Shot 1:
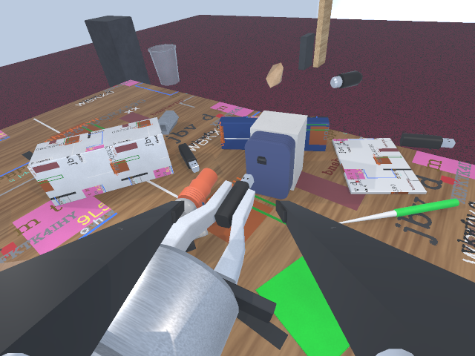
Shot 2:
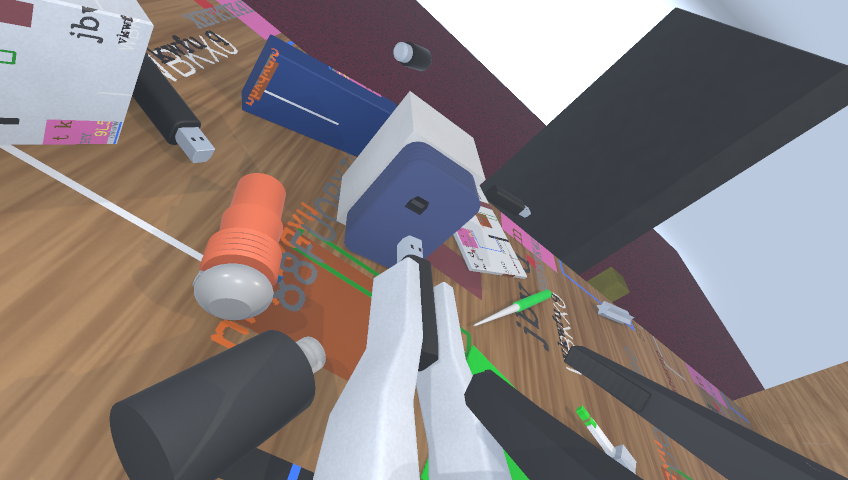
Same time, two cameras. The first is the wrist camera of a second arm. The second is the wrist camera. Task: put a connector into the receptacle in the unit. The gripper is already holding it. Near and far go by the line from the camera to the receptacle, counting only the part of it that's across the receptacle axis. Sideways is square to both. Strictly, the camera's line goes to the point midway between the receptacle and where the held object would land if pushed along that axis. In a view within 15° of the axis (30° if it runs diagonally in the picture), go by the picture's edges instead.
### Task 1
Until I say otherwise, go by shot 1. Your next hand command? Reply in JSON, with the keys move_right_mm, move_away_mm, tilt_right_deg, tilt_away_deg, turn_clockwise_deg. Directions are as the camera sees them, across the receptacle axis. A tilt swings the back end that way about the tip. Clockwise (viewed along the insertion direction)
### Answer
{"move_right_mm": 1.4, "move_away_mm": -3.9, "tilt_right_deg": 0, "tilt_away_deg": -1, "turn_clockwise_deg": 6}
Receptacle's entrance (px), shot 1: [261, 160]
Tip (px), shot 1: [249, 177]
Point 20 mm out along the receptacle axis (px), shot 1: [253, 174]
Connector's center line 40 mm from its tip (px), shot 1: [228, 212]
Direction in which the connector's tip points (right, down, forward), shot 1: [0.40, -0.62, 0.68]
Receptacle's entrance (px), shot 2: [417, 205]
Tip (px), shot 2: [410, 242]
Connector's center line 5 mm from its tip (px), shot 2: [410, 252]
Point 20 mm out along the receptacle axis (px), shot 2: [420, 238]
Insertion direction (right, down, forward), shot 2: [-0.07, -0.71, 0.70]
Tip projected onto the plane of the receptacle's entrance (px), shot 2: [408, 206]
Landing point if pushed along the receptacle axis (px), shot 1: [258, 162]
